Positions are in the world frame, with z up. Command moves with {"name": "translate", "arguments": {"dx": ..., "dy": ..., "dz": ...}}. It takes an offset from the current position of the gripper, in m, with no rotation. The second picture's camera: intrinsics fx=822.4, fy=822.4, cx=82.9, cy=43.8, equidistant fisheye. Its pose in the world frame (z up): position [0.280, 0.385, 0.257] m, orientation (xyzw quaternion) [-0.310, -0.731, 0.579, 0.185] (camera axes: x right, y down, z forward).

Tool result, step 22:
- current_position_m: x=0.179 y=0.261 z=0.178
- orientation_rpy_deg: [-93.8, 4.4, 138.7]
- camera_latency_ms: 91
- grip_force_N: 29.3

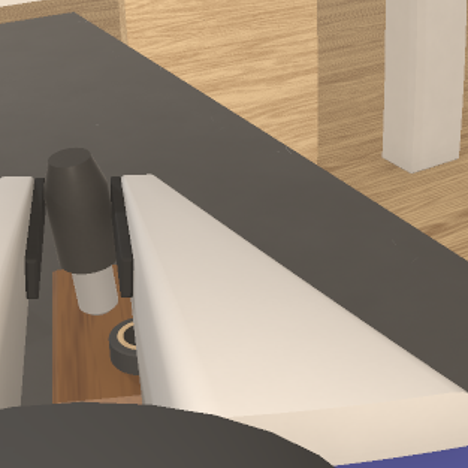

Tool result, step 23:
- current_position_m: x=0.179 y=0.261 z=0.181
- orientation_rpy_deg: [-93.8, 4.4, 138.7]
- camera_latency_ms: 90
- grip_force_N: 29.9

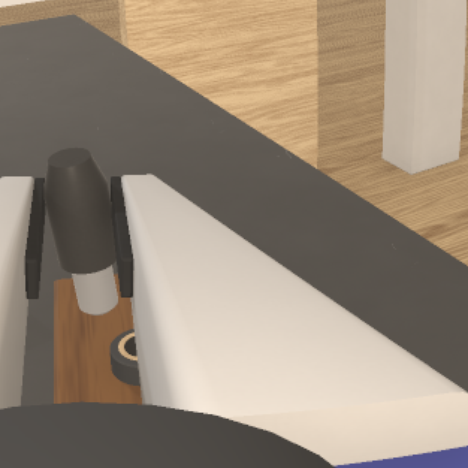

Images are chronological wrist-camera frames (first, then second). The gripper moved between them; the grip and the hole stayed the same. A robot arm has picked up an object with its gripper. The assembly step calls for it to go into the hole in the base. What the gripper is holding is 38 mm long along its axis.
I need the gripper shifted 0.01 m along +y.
{"name": "translate", "arguments": {"dx": 0.000, "dy": 0.010, "dz": 0.000}}

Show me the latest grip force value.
29.9 N
